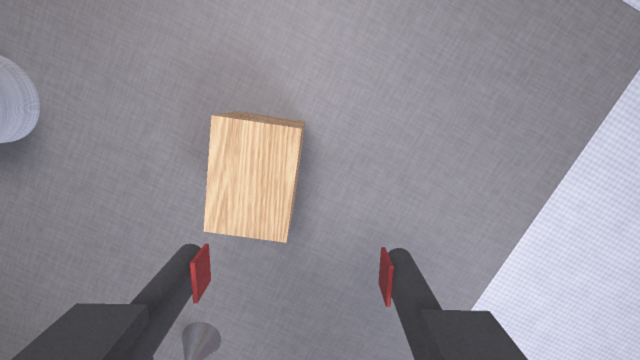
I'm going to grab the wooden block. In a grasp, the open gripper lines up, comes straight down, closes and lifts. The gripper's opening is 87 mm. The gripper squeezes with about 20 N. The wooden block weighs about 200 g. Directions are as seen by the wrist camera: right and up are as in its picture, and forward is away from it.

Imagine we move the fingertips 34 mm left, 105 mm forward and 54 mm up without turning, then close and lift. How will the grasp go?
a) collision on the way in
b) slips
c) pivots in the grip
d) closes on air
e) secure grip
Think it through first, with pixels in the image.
Open fingertips: (211, 165) and (316, 168)
Their height above the table: 20 mm
Way in: clear.
The fingers overlap it by 48 mm from their tips.
Width at the pads: 62 mm
Once gripped, the pads press on it about 5° from head-on.
Weight: about 200 g
Center of mass: (259, 171), 1 mm horizontally from the middle of where it's gripped
The pads can hold that.
Answer: e

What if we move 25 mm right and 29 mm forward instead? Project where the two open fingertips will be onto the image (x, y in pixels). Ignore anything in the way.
(267, 250) and (412, 253)

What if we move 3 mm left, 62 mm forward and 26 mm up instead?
(235, 202) and (359, 205)

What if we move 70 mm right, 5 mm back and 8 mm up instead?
(346, 248) and (519, 251)

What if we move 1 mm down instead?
(210, 264) and (379, 268)

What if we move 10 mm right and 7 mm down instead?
(229, 275) and (398, 278)

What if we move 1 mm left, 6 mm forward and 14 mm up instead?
(211, 233) and (374, 236)

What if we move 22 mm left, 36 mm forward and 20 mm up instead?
(194, 216) and (334, 219)

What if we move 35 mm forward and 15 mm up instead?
(229, 223) and (369, 225)
